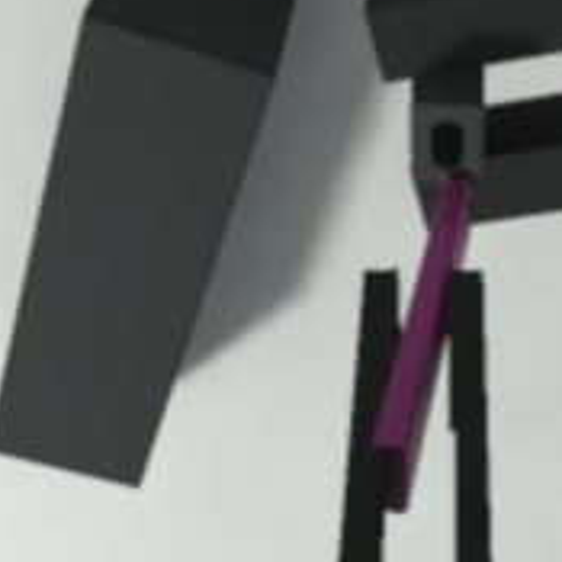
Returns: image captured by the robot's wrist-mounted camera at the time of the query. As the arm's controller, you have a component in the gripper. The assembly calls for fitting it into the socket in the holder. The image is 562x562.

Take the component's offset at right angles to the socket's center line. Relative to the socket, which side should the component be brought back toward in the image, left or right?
Left
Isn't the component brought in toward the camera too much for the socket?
No
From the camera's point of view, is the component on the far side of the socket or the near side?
The far side
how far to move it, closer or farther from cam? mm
closer, 2 mm
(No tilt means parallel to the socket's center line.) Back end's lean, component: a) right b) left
b
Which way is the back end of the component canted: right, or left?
It's canted left.
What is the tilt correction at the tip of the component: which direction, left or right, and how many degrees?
Left, 8°
